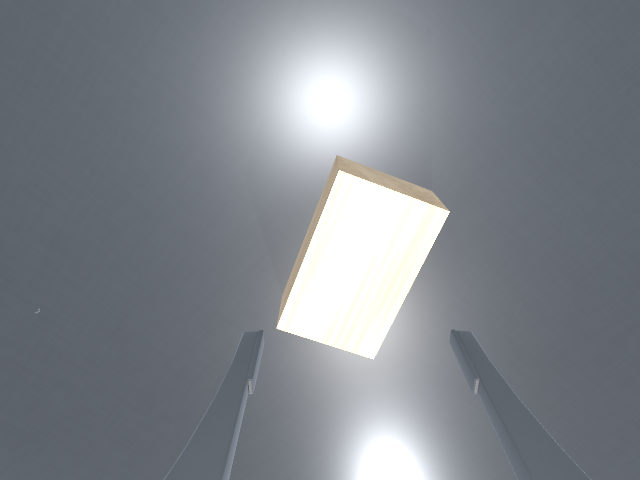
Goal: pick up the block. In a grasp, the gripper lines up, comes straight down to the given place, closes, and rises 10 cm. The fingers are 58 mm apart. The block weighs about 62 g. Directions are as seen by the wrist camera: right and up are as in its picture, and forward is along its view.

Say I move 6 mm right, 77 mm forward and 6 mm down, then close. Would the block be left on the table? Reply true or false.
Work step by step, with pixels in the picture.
Open fingertips: [295, 313] and [413, 313]
Their height above the table: 7 mm
Way in: clear.
The fingers overlap it by 23 mm from their tips.
They meet a corner or a slope.
That's too steep for friction to hold.
Answer: true

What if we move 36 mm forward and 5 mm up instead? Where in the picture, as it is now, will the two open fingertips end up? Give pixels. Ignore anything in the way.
[276, 301] and [422, 301]

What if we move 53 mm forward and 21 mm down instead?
[280, 356] and [412, 355]

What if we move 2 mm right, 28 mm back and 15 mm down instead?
[258, 422] and [495, 422]
